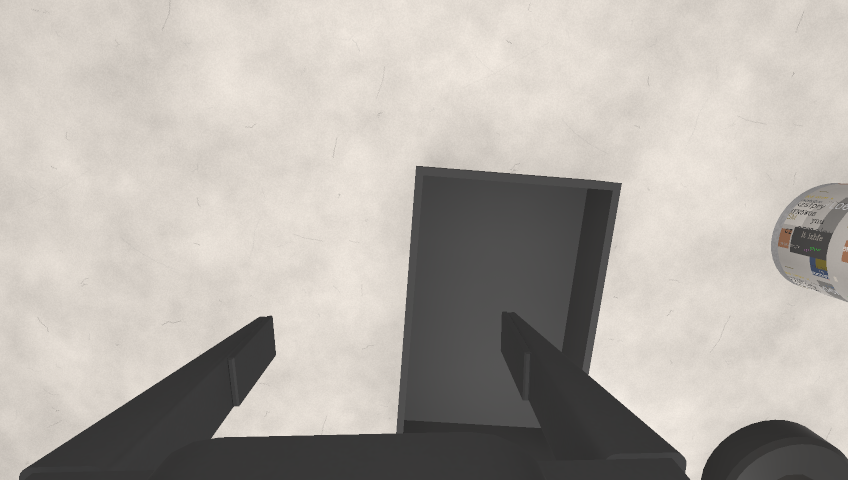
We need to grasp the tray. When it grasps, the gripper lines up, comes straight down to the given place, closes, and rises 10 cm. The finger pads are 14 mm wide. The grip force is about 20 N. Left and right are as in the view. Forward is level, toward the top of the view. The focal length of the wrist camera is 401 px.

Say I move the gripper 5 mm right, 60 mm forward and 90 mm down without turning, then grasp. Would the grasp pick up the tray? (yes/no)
no

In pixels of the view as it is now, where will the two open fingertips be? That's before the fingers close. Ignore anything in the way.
(335, 151) and (478, 150)

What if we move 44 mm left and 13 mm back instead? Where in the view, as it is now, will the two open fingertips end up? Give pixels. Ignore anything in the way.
(143, 372) and (367, 368)

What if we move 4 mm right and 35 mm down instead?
(313, 298) and (492, 295)

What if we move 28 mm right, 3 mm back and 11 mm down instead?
(365, 328) and (572, 324)

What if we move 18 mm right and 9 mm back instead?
(330, 360) and (552, 356)
